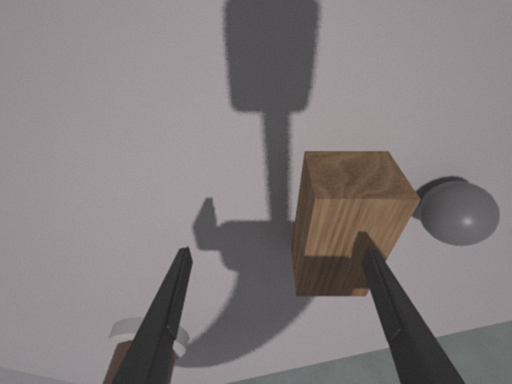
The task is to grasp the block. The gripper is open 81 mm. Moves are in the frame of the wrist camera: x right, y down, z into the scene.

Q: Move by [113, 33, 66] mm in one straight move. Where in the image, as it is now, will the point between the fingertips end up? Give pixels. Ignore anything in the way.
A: [427, 279]

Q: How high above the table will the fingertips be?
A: 25 mm

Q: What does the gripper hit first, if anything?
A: The block

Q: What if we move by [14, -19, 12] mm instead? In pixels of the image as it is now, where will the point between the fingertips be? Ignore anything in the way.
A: [303, 213]

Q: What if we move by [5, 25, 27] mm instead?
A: [283, 287]

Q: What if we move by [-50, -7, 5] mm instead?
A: [173, 238]

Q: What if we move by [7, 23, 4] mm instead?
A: [290, 299]
